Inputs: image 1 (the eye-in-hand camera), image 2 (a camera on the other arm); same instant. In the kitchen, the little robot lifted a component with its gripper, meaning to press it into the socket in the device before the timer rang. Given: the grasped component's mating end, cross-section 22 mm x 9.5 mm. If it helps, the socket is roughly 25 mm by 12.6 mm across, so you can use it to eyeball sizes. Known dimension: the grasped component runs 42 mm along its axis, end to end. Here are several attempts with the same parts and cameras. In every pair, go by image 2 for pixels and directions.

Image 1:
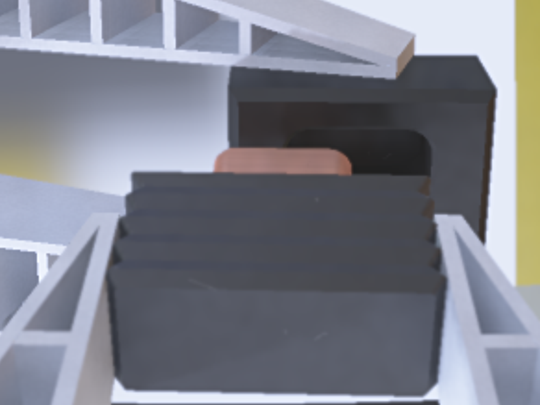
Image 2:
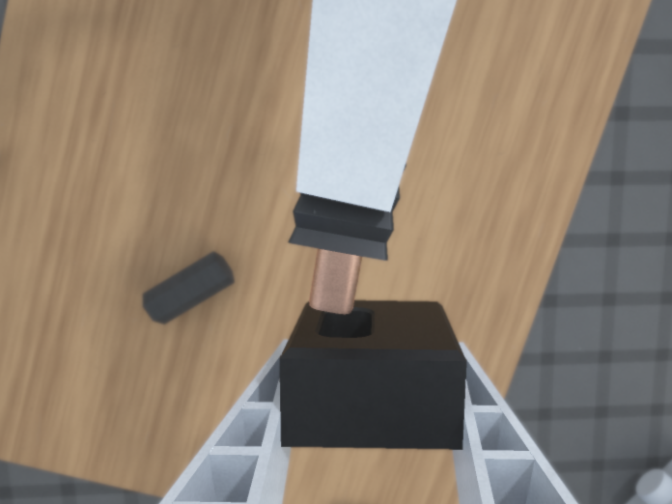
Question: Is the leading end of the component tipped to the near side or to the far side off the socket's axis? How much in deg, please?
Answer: far side, 2°

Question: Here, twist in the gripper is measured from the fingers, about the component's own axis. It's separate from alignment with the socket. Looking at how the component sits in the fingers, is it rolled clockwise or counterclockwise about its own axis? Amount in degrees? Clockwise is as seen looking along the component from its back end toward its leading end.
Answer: 0°

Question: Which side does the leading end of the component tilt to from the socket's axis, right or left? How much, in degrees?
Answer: left, 9°

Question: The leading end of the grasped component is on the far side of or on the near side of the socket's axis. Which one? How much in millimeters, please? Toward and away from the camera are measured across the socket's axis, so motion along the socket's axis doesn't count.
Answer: near side, 13.0 mm

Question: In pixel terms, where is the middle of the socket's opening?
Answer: (346, 321)

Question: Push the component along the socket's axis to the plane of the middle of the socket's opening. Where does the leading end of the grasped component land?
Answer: (333, 337)

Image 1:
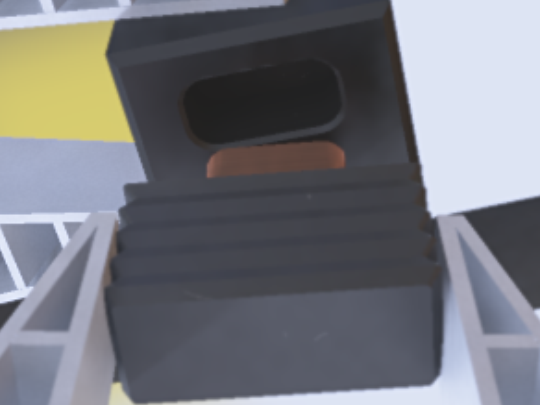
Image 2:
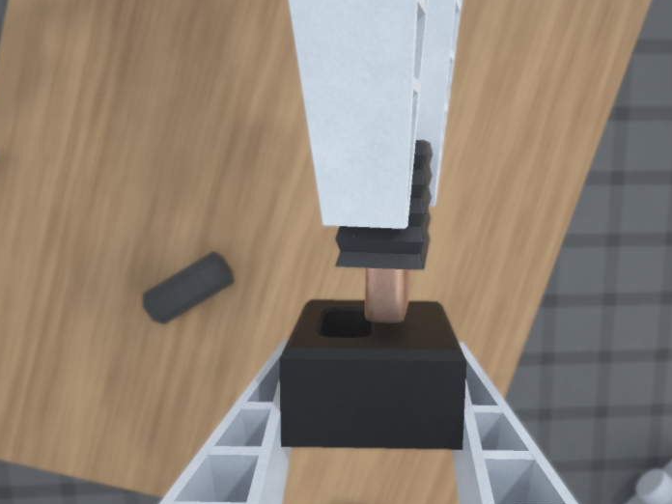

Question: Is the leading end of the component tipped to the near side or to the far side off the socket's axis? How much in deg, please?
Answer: 0°

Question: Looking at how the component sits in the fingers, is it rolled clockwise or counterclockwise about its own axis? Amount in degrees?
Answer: counterclockwise, 6°

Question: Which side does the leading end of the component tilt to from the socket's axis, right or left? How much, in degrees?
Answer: 0°

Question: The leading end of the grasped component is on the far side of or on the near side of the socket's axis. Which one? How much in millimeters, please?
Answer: far side, 0.1 mm

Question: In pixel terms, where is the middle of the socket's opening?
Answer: (346, 321)

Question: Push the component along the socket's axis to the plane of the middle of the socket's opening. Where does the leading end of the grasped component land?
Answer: (387, 321)

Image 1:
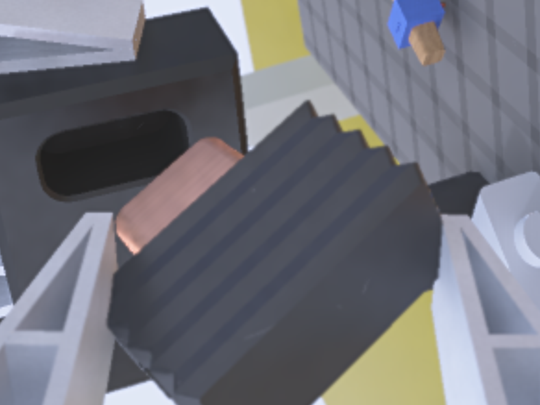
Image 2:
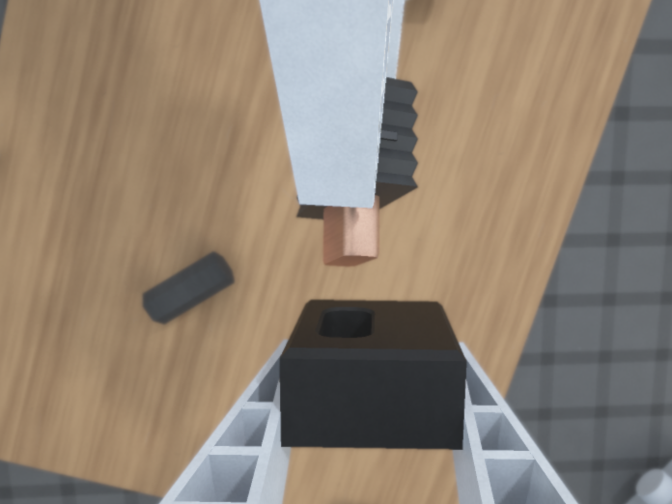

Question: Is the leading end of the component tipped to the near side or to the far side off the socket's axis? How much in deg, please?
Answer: near side, 19°

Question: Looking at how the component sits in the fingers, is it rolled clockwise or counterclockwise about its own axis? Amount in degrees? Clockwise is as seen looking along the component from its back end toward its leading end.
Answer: counterclockwise, 28°

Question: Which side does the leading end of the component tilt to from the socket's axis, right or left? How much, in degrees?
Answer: 0°

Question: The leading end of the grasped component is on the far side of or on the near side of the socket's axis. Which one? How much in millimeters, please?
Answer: far side, 6.4 mm

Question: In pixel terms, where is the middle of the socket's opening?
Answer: (346, 321)

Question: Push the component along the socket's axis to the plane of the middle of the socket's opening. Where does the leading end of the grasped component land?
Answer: (349, 314)

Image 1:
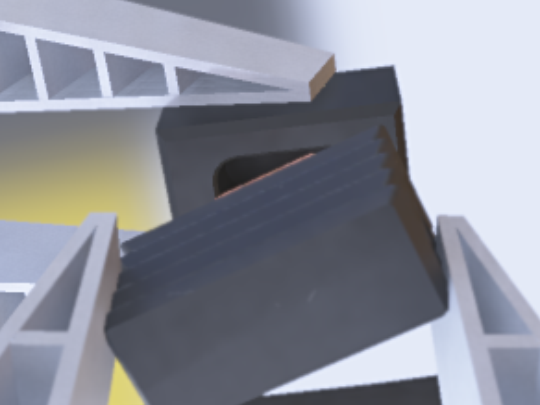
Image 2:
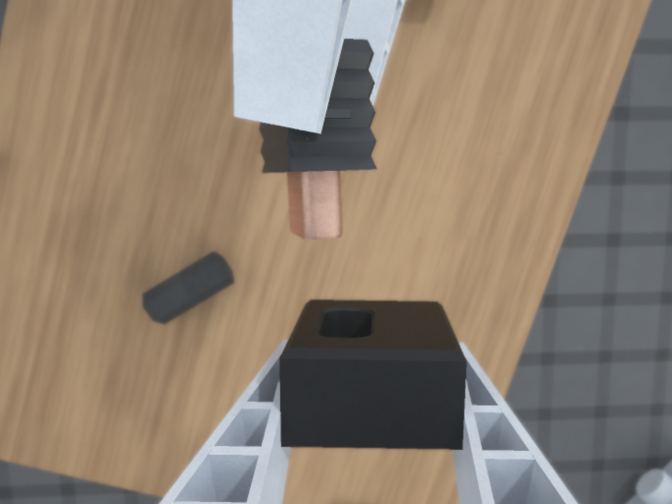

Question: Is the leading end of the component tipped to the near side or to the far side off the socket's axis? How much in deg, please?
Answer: near side, 2°

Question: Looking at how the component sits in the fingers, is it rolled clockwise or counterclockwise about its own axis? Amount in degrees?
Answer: counterclockwise, 27°

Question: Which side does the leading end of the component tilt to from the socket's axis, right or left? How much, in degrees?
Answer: right, 2°

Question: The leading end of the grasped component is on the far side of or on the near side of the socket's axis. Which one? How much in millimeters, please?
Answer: far side, 0.8 mm

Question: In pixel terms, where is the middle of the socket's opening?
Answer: (346, 321)

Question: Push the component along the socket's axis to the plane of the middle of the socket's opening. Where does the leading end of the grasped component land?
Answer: (315, 320)

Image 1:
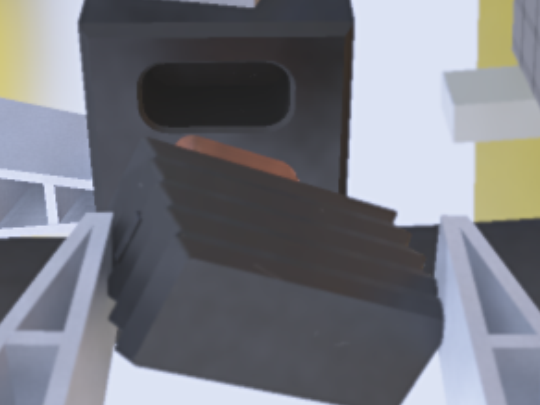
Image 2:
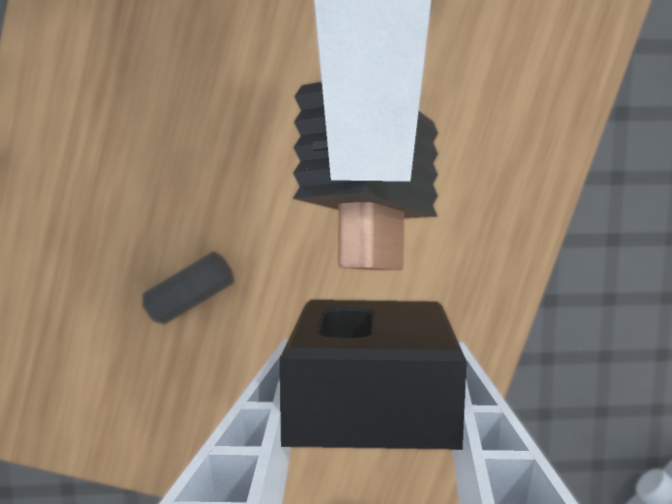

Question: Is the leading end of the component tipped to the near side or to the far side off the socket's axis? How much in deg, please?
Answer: near side, 13°

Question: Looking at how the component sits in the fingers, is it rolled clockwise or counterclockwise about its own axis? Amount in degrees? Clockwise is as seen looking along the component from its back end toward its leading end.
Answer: clockwise, 27°

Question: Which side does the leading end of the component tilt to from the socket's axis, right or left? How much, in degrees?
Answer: 0°

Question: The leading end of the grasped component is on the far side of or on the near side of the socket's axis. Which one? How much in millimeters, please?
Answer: far side, 1.8 mm

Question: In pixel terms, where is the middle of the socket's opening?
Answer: (346, 321)

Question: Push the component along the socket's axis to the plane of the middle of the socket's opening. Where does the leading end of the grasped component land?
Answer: (371, 319)
